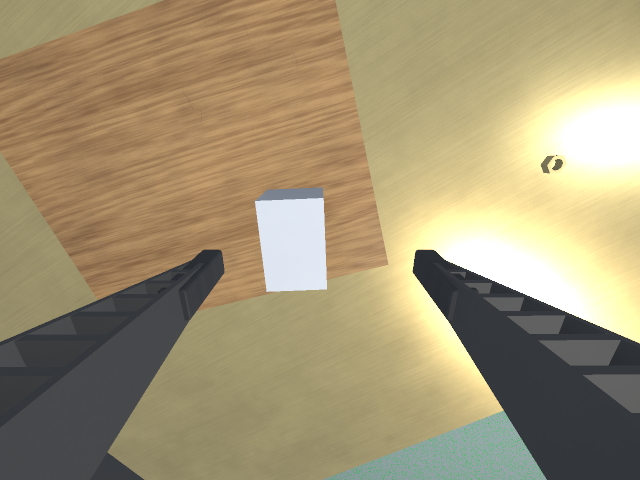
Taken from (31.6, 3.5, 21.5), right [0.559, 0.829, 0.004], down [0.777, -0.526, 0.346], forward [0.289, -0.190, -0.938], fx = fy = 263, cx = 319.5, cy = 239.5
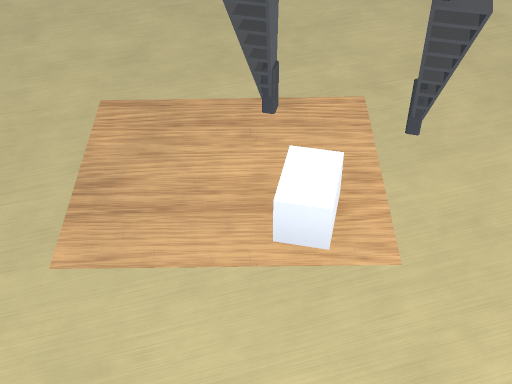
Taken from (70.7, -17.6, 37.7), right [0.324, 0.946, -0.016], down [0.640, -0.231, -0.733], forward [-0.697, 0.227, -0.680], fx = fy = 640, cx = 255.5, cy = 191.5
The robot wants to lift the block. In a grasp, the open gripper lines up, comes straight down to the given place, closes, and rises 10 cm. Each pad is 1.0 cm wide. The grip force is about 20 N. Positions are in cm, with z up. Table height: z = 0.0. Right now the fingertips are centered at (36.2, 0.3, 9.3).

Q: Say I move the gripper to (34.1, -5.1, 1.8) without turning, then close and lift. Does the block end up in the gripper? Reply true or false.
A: false
